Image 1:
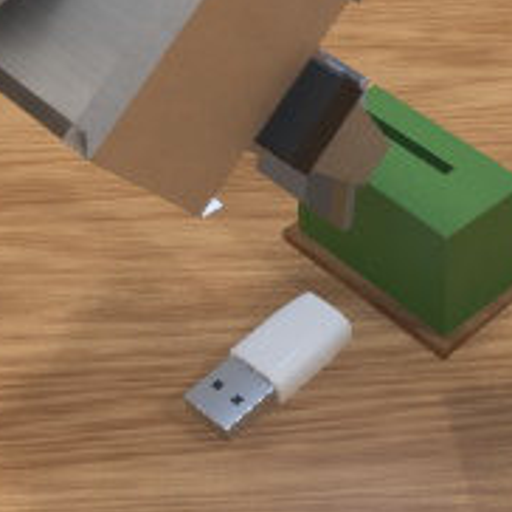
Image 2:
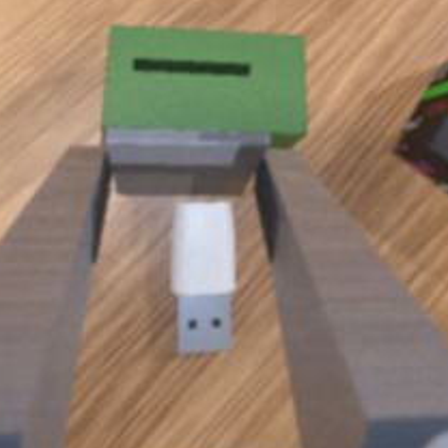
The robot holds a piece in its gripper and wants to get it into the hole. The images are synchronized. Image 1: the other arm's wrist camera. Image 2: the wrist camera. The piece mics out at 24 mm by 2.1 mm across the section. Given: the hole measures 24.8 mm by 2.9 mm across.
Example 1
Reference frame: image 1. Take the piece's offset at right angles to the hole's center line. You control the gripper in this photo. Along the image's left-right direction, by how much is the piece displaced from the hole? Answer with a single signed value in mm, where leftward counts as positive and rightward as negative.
+19.7 mm
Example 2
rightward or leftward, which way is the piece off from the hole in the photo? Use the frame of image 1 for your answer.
leftward
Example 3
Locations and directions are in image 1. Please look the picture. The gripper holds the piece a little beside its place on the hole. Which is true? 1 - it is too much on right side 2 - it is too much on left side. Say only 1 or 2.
2
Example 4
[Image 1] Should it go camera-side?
No.
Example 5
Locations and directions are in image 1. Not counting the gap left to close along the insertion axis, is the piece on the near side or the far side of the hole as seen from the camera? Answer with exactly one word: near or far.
near
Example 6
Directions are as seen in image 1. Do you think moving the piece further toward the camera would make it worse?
Yes
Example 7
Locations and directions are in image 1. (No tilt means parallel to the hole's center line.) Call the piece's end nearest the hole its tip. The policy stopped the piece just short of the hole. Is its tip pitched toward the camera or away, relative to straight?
Its tip is pitched toward the camera.
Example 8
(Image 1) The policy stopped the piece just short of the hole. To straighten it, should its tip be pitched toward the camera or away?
Its tip should be pitched away from the camera.
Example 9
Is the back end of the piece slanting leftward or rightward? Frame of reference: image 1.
It slants rightward.
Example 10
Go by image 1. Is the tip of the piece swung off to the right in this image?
No.
